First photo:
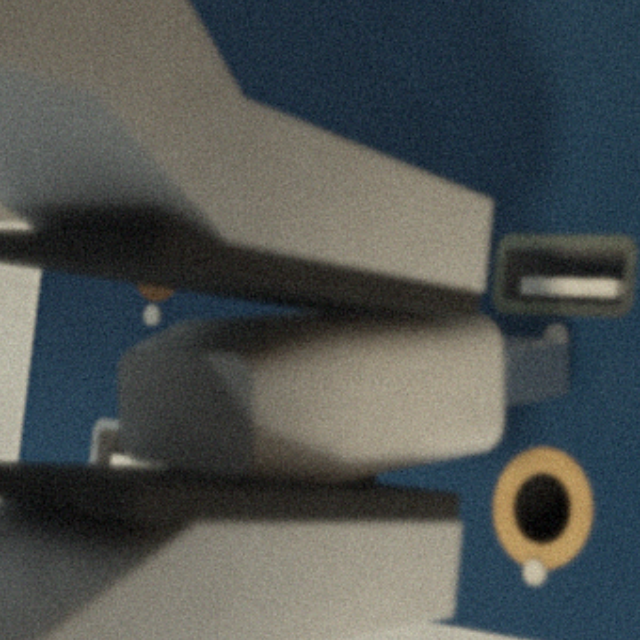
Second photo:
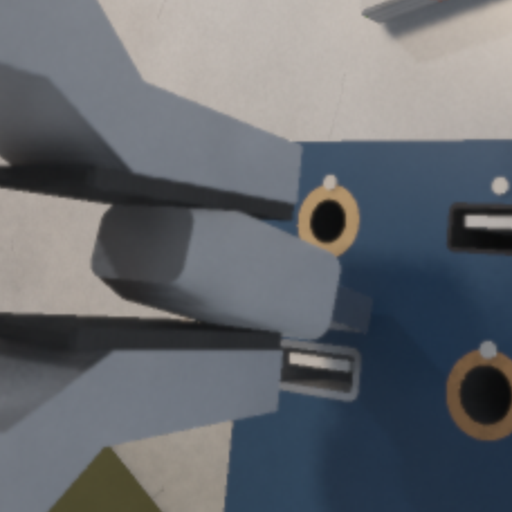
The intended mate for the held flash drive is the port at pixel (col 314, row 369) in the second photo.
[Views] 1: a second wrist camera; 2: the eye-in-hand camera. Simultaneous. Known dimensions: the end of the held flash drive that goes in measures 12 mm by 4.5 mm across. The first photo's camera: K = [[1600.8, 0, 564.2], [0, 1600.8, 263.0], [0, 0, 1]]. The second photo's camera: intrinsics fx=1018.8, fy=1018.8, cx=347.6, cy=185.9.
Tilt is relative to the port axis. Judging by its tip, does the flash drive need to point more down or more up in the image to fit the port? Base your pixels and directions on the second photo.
up
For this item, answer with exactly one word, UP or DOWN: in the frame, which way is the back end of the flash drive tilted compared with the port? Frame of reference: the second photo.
UP
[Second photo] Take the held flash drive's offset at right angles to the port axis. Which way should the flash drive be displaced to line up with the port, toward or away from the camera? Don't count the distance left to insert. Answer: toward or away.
away
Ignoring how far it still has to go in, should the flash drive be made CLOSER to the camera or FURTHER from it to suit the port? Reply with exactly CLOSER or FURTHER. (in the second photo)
FURTHER
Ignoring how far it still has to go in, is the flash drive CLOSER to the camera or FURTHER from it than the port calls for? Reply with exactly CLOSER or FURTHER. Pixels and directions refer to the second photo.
CLOSER
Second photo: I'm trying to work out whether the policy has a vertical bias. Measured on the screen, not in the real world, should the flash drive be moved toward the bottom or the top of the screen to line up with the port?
Bottom
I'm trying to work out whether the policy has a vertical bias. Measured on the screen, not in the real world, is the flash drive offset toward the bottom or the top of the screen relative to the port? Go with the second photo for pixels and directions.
Top
